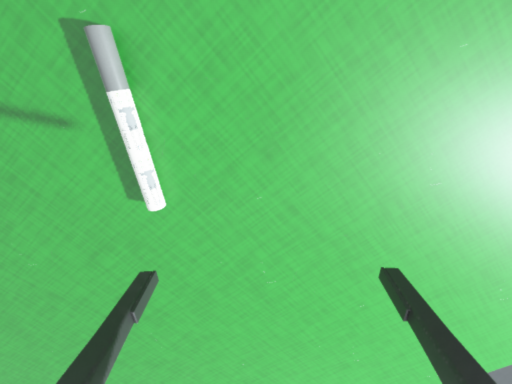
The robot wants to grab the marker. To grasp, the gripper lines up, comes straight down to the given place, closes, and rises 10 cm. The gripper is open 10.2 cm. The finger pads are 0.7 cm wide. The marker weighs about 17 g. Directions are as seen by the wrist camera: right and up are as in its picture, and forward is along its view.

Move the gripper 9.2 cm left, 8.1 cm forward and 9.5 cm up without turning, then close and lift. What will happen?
It's held firmly, and lifts cleanly.
